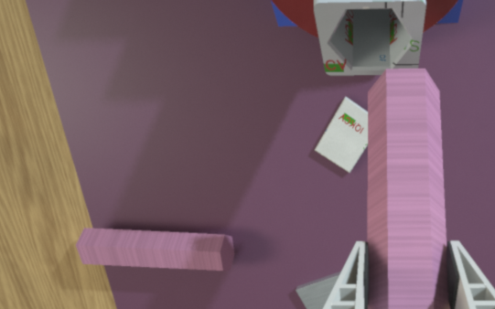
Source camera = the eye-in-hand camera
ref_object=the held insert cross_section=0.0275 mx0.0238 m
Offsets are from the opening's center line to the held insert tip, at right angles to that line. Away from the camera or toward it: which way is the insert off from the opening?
away

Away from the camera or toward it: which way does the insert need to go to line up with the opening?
toward

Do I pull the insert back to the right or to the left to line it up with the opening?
left

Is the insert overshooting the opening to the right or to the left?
right

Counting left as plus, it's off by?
-12.0 mm
